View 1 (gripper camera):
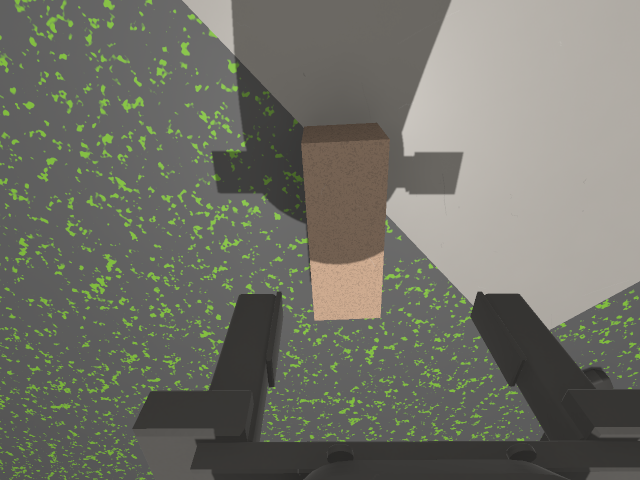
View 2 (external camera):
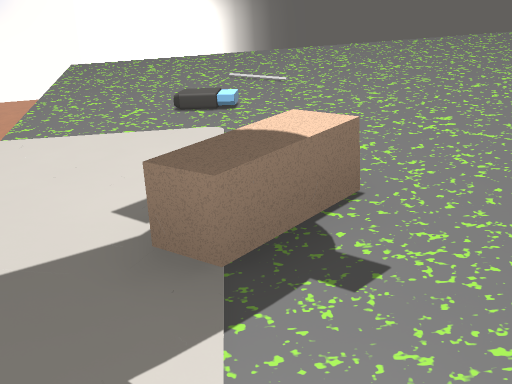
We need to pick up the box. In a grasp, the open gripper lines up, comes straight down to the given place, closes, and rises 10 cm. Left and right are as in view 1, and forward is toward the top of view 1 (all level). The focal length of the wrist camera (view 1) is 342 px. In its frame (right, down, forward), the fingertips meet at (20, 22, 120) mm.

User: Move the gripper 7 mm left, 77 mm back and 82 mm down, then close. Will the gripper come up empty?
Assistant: Yes.

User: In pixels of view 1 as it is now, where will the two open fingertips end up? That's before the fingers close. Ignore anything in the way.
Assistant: (288, 312) and (388, 312)

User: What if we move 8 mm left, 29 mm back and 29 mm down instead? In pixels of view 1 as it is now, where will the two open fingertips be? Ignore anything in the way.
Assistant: (274, 311) and (418, 311)

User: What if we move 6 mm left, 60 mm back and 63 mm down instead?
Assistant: (286, 312) and (398, 312)

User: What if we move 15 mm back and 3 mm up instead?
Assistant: (282, 341) and (466, 341)

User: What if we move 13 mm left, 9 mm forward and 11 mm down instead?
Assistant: (247, 265) and (430, 264)

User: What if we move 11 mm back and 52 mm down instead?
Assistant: (293, 252) and (427, 252)

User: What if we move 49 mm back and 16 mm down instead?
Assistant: (291, 363) and (436, 363)

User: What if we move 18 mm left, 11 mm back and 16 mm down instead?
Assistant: (244, 299) and (409, 299)

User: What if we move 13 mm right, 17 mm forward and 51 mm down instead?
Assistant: (320, 201) and (466, 201)
